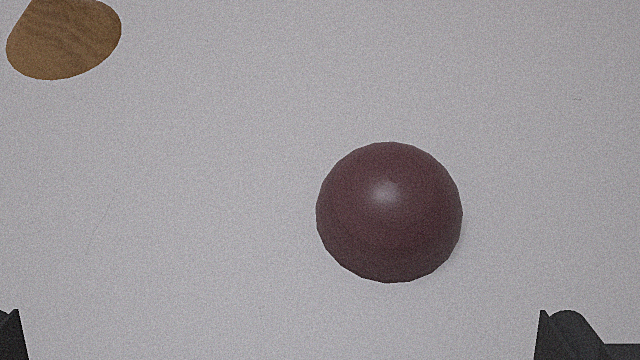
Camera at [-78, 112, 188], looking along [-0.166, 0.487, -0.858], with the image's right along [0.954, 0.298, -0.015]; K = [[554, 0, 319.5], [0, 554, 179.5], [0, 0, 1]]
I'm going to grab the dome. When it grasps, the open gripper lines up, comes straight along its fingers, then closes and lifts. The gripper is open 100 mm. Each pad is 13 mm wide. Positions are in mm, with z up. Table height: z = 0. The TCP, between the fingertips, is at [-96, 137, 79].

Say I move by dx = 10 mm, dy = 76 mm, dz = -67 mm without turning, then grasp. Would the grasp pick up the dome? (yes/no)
yes
